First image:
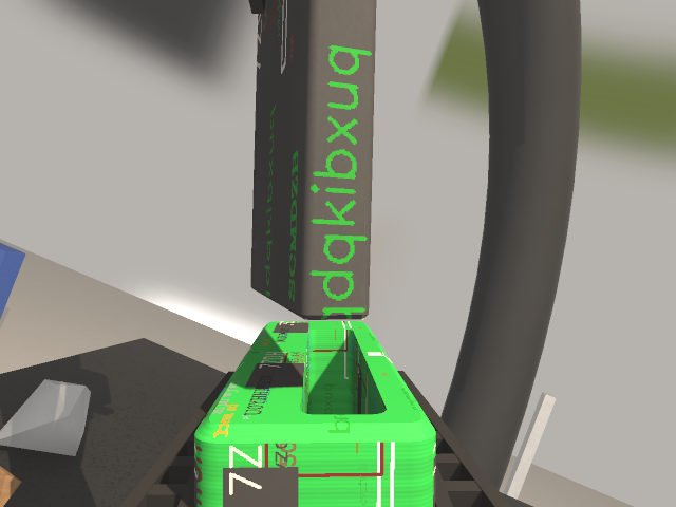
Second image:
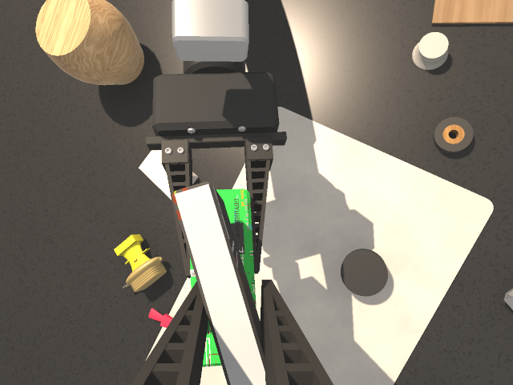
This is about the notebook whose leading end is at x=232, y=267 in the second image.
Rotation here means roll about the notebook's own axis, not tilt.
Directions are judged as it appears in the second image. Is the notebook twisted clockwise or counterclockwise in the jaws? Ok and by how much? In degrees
18° counterclockwise

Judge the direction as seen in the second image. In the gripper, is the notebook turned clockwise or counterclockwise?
counterclockwise

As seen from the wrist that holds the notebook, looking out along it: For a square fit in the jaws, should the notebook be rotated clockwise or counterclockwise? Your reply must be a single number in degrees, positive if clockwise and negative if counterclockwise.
18

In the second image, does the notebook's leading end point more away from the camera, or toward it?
away
